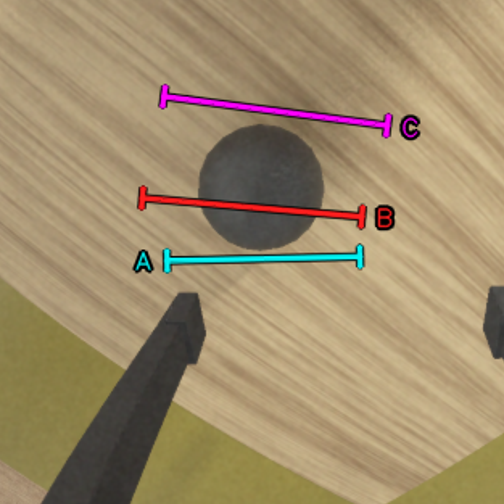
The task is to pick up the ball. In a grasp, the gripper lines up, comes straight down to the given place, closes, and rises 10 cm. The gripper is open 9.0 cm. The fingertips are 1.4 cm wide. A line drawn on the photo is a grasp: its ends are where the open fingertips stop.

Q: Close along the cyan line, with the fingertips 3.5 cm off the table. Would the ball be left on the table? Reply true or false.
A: true
